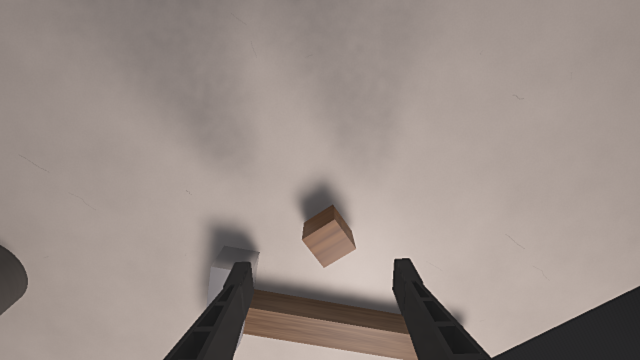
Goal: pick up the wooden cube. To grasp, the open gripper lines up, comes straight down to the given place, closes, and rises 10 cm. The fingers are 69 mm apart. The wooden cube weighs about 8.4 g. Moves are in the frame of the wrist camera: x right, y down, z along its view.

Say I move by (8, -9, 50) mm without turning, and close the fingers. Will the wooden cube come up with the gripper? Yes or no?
Yes
